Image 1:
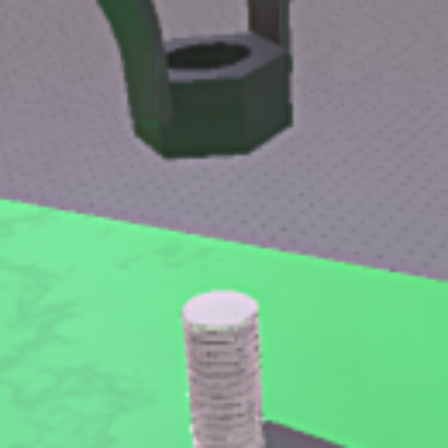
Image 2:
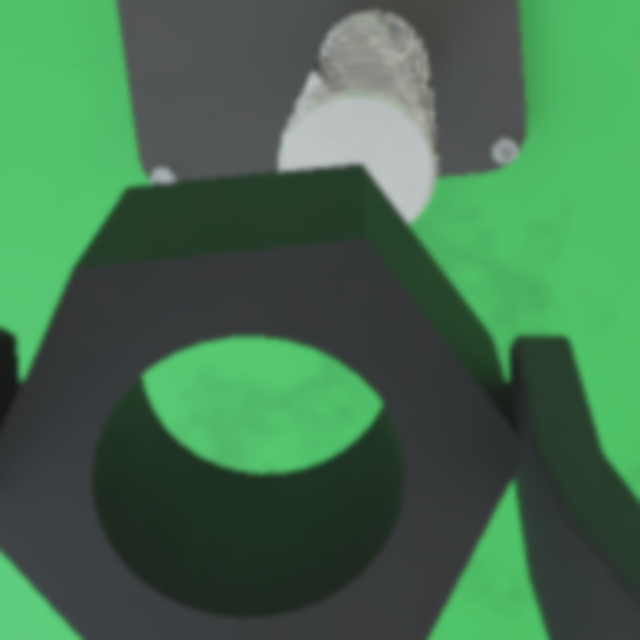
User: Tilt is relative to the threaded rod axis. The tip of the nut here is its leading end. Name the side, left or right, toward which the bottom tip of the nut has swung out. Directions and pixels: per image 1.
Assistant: right
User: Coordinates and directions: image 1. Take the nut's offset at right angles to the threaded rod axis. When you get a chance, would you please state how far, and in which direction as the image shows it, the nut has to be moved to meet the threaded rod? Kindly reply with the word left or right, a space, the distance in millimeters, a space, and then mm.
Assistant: left 1.4 mm
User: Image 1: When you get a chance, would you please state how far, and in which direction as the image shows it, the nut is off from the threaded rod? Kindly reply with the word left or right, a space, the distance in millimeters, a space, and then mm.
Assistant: right 1.4 mm
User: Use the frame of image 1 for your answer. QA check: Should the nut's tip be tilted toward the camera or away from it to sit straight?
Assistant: The tip should be tilted 2.4° toward the camera.
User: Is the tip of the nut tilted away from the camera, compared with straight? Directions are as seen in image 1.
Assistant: Yes
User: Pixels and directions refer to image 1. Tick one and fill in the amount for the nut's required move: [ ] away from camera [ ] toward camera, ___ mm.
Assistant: Toward camera, 7.2 mm
